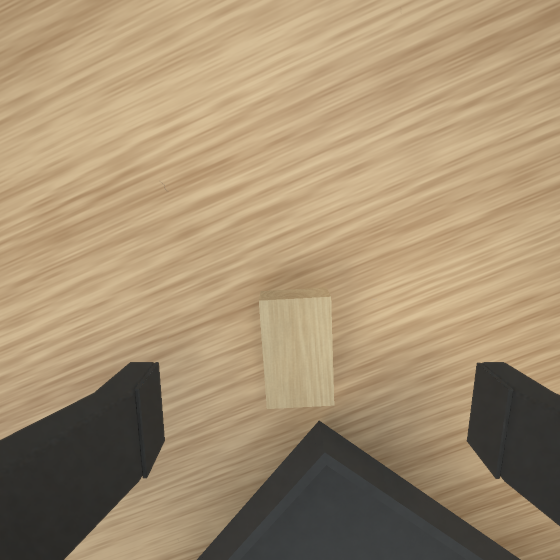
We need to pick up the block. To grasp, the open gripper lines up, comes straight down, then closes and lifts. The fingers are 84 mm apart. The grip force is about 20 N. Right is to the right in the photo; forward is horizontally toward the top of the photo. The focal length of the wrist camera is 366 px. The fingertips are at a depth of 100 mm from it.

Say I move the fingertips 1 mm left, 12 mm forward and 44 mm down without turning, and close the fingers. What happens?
It's held firmly, and lifts cleanly.

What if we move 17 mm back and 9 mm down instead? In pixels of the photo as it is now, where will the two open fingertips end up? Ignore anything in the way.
(175, 435) and (449, 435)

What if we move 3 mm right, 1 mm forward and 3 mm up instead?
(171, 405) and (488, 405)
